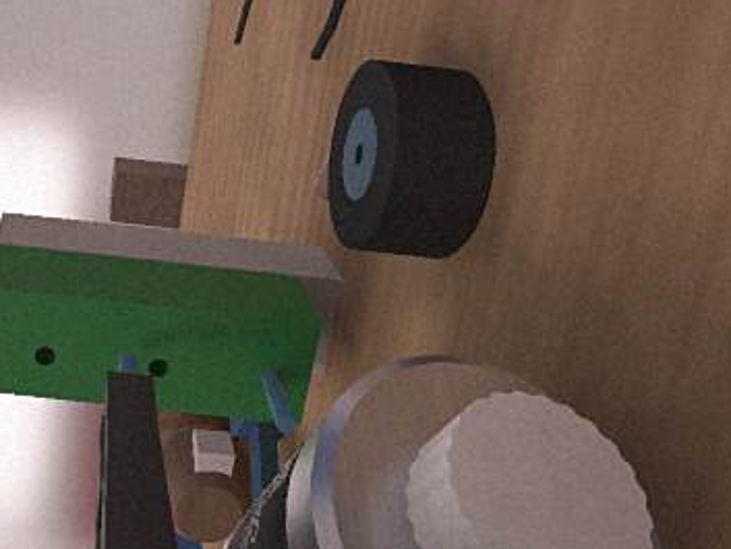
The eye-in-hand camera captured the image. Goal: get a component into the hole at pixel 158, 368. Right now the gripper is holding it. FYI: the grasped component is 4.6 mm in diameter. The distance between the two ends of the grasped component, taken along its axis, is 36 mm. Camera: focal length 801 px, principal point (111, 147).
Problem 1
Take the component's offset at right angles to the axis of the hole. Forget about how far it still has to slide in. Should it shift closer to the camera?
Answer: No

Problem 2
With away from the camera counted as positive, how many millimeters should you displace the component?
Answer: 7 mm

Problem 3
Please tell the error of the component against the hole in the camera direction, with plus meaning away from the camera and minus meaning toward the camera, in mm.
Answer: -7 mm

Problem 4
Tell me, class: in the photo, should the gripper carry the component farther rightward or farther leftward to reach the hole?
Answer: It should carry it farther rightward.

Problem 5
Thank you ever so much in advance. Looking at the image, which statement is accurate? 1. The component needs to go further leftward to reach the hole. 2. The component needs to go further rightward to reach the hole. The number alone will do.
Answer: 2

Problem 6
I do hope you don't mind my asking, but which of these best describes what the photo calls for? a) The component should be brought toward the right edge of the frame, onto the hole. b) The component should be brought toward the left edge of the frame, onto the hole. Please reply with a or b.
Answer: a
